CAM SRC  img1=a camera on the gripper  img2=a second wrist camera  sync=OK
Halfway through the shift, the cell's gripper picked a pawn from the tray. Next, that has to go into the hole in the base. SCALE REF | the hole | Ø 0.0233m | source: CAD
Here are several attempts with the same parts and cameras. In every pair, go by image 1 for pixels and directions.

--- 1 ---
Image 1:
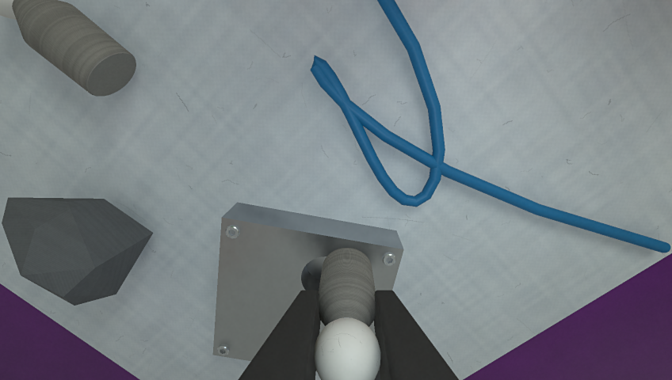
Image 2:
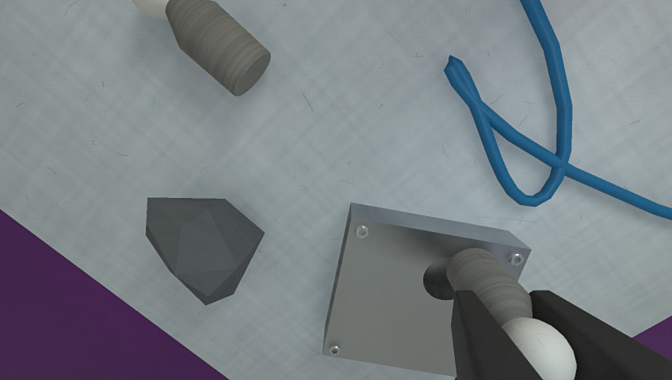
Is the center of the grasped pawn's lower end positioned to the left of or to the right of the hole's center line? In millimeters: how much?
Right, 9.2 mm
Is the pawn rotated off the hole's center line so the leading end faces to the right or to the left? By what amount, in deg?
0°
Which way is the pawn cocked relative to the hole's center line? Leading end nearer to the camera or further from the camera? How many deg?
0°
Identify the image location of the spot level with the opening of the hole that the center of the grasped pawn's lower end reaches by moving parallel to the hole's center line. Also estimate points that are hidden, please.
(346, 269)

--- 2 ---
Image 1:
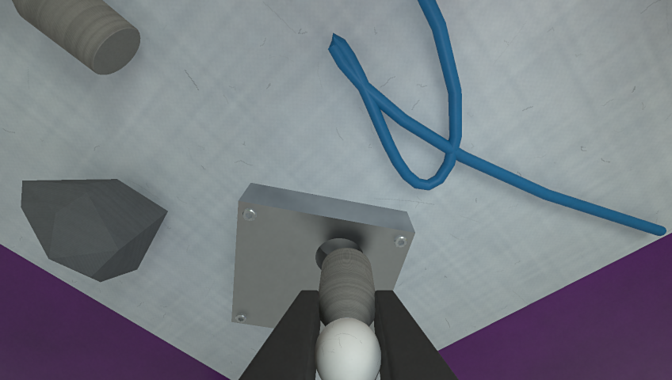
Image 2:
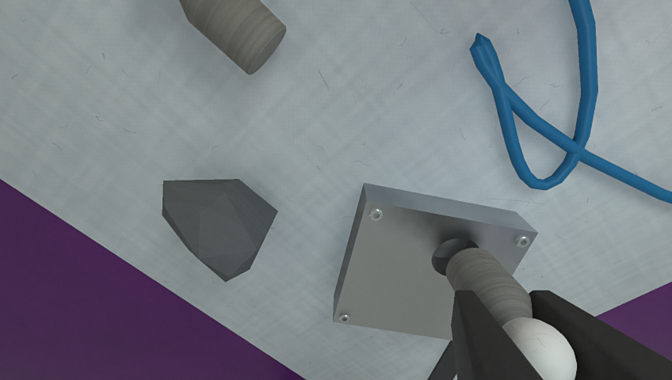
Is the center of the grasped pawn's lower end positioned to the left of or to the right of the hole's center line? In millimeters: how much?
Right, 3.2 mm
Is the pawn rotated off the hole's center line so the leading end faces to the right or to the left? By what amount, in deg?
0°
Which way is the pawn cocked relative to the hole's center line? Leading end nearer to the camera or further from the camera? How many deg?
Further, 8°
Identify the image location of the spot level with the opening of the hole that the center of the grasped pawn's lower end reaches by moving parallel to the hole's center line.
(346, 256)

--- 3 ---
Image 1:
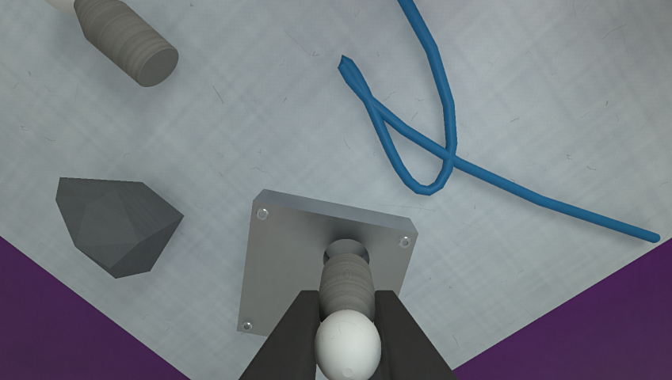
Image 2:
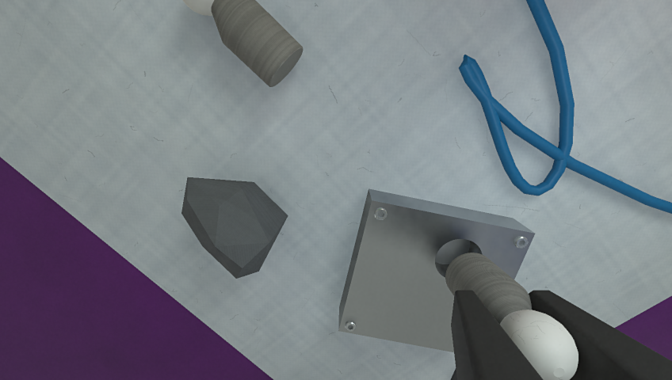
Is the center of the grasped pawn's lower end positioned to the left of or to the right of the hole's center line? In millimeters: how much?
Right, 0.1 mm
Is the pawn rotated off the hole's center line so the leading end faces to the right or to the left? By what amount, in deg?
0°
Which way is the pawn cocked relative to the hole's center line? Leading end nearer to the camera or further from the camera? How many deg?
Further, 7°
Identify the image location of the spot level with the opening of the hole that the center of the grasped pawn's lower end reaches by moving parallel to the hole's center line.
(346, 259)
